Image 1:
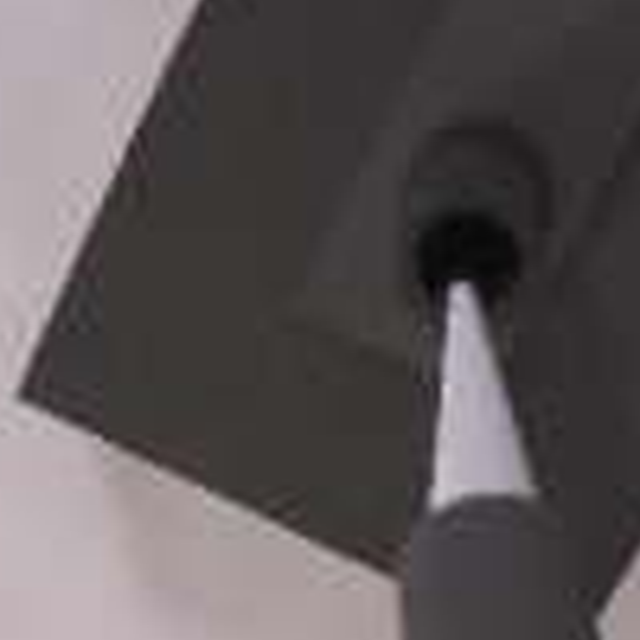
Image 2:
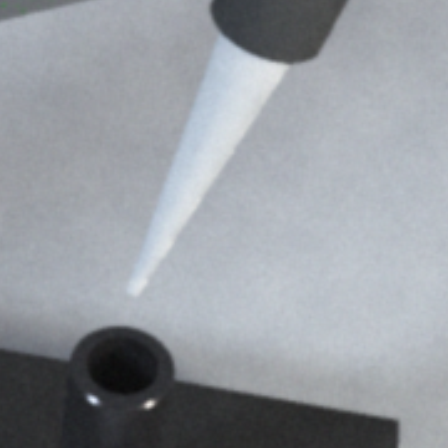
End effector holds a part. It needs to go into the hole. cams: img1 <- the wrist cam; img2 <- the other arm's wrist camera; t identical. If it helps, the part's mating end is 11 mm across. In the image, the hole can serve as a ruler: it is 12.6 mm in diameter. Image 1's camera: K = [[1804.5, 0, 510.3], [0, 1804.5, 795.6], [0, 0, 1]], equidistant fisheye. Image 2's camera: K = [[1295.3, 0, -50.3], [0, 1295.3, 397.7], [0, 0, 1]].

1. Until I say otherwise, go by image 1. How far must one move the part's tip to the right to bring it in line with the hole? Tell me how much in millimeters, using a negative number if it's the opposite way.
+0.2
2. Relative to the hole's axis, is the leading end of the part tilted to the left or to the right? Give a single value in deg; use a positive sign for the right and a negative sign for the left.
-4
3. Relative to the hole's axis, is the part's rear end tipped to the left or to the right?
Right
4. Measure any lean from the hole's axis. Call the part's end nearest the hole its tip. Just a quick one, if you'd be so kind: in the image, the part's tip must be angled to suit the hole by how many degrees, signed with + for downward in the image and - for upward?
+17°
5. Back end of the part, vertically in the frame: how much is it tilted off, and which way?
17°, down
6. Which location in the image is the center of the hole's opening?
(468, 263)
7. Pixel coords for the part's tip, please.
(461, 292)
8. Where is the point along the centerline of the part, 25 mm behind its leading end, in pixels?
(475, 416)
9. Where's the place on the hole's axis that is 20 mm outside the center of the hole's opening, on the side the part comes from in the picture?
(464, 295)
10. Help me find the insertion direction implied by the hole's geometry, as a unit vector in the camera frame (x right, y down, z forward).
[0.00, -0.46, 0.89]
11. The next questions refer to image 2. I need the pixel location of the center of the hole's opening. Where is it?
(122, 365)
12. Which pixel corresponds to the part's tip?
(132, 291)
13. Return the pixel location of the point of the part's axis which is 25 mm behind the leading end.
(194, 168)
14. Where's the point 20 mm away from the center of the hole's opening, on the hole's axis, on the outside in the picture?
(135, 292)
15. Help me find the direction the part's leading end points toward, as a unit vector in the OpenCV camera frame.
[-0.26, 0.67, 0.70]
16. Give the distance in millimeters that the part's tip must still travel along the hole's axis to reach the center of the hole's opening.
21.0 mm
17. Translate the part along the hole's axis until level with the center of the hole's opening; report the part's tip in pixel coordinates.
(119, 367)
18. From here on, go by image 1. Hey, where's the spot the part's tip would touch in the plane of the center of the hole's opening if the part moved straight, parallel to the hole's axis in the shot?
(466, 258)
